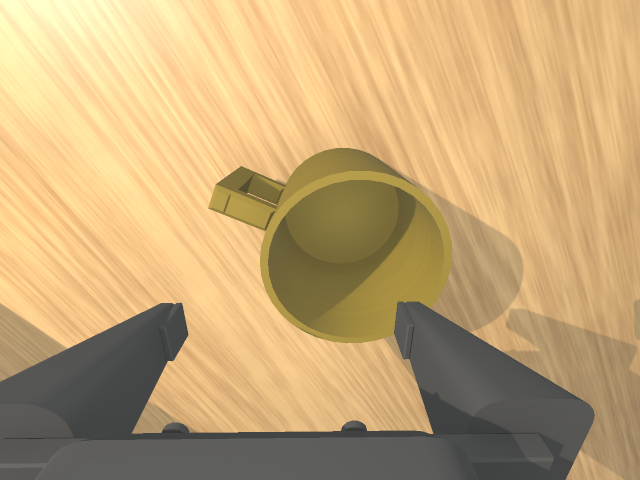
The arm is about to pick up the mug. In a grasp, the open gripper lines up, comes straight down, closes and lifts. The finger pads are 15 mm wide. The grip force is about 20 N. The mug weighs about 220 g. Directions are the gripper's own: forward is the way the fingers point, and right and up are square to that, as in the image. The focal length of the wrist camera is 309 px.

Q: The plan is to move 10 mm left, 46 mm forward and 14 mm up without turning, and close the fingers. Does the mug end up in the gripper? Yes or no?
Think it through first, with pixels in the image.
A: Open fingertips: [196, 239] and [356, 238]
Their height above the table: 60 mm
Way in: clear.
The fingers overlap it by 24 mm from their tips.
Width at the pads: 5 mm
Once gripped, the pads press on it about 5° from head-on.
Weight: about 220 g
Center of mass: [336, 224], 34 mm horizontally from the middle of where it's gripped
The pads can hold that.
Answer: Yes

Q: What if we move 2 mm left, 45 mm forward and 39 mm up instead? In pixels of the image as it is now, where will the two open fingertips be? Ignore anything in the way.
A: [206, 190] and [377, 190]

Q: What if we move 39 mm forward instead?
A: [216, 270] and [377, 269]
